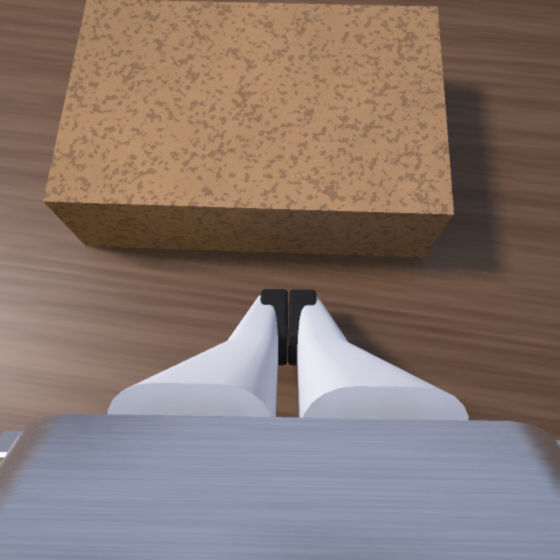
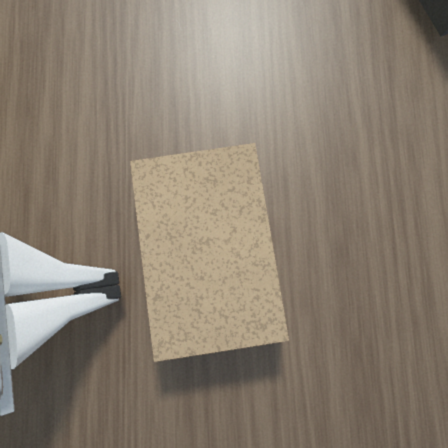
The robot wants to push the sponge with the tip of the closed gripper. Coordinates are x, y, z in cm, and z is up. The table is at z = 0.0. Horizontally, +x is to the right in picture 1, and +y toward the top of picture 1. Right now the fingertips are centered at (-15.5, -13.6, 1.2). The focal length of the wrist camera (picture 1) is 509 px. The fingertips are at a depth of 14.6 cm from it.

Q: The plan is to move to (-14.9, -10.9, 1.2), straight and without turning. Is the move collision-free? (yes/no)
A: no
